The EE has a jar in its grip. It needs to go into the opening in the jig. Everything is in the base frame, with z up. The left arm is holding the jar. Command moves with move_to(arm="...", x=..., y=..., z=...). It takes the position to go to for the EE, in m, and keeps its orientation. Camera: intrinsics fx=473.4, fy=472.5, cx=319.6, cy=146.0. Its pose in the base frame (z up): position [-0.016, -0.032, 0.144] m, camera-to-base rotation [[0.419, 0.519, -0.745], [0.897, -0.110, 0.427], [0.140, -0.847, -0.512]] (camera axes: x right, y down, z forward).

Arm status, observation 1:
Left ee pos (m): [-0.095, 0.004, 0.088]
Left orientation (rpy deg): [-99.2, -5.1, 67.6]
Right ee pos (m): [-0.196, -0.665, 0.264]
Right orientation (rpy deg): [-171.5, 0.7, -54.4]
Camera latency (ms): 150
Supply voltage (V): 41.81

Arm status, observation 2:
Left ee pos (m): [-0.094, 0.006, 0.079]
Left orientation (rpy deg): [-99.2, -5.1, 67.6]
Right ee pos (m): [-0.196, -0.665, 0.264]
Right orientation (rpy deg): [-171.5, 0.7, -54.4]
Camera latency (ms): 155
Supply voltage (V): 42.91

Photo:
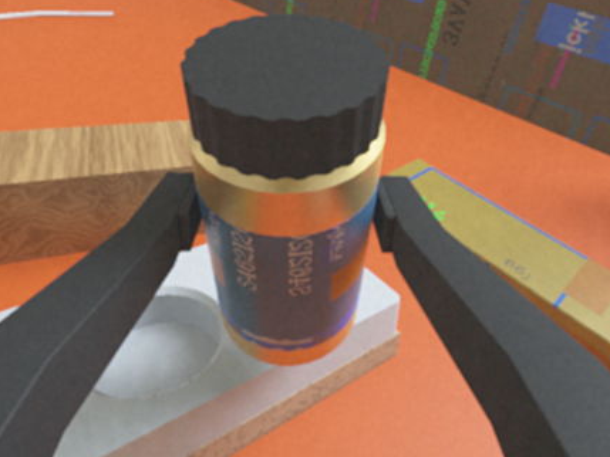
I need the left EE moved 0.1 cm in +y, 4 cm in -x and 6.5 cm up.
move_to(arm="left", x=-0.134, y=0.007, z=0.144)

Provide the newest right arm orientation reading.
[-171.5, 0.7, -54.4]

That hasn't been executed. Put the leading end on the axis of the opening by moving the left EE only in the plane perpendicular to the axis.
move_to(arm="left", x=-0.112, y=-0.029, z=0.075)
